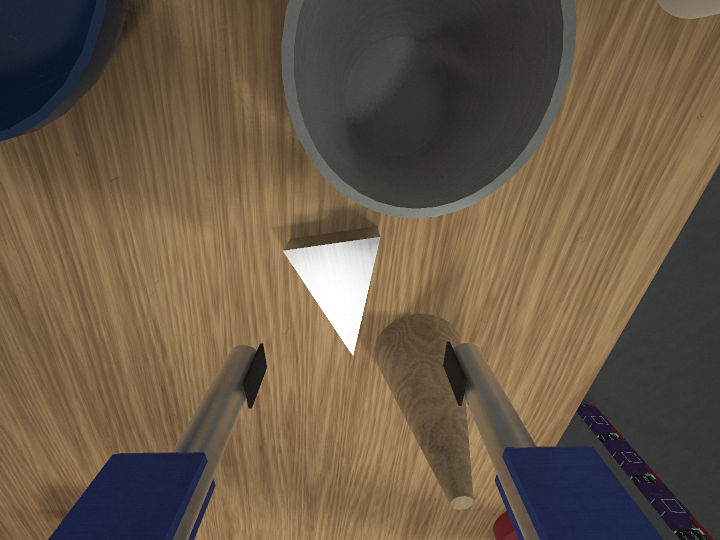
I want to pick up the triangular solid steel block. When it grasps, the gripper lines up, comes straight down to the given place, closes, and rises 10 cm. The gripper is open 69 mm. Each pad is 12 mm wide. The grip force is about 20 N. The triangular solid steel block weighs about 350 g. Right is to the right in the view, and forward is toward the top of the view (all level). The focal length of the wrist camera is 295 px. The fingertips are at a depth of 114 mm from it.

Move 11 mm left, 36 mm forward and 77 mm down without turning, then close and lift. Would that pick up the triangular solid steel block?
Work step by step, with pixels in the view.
Open fingertips: [275, 214] and [395, 213]
Their height above the table: 8 mm
Way in: clear.
Between the pads: nothing. They close 4 mm to the side of it.
Answer: No.

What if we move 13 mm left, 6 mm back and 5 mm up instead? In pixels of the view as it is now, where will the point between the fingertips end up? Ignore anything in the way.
[321, 375]

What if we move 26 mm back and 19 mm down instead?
[355, 369]
